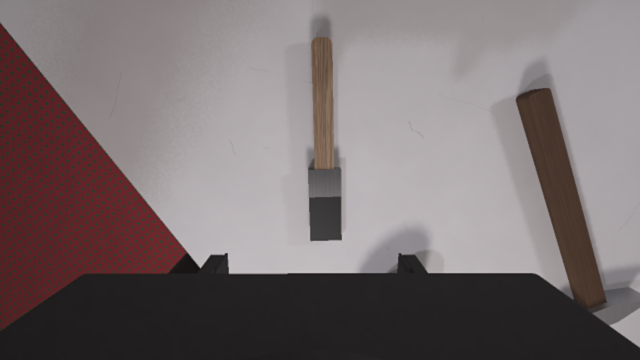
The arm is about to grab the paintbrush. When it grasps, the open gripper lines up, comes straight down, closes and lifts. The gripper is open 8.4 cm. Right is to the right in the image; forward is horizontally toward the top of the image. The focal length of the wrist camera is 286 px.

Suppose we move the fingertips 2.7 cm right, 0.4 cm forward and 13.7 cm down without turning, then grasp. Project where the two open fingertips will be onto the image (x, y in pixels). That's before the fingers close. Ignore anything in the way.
(298, 192) and (384, 192)

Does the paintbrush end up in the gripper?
Yes
